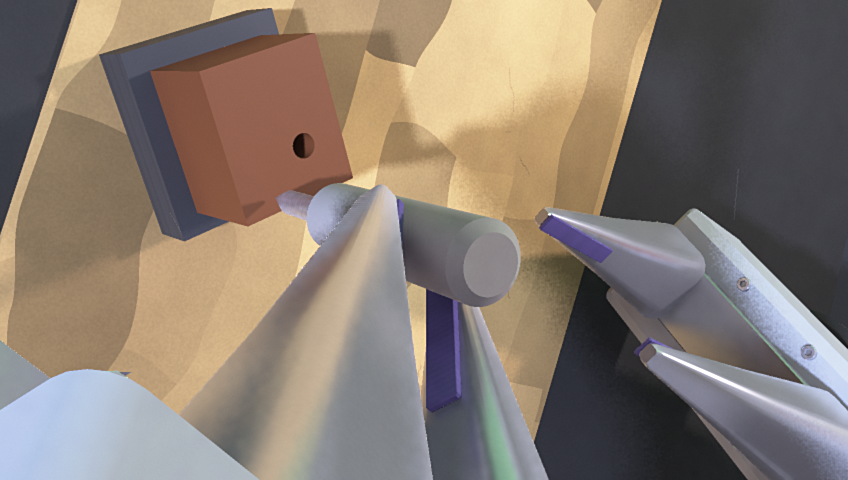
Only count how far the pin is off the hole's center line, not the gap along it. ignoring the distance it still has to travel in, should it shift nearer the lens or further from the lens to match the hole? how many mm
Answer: further from the lens, 6.6 mm
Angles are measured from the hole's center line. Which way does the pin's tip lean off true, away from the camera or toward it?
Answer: Away
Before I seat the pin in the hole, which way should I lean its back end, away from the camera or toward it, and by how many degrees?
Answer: Away from the camera, by 10 degrees.
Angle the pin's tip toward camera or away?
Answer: toward
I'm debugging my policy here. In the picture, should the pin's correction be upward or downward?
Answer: Upward
